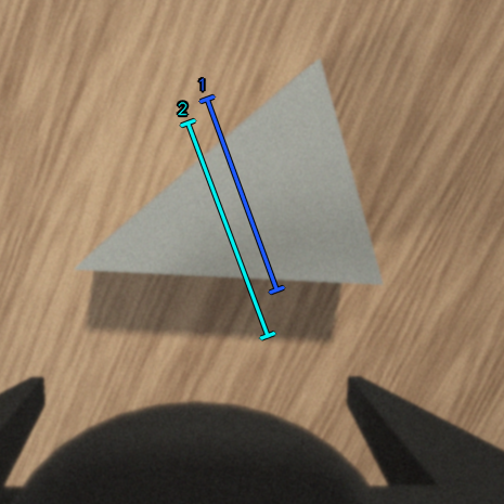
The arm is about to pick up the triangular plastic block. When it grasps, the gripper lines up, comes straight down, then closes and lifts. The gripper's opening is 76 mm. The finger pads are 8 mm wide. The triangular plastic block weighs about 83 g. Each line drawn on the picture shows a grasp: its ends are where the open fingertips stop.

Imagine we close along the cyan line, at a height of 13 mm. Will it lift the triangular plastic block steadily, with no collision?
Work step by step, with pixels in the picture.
Open fingertips: (188, 123) and (267, 335)
Way in: clear.
The fingers overlap it by 20 mm from their tips.
Width at the pads: 40 mm
Once gripped, the pads press on it about 20° from head-on.
Weight: about 83 g
Center of mass: (250, 201), 10 mm horizontally from the middle of where it's gripped
The pads can hold that.
Answer: Yes.
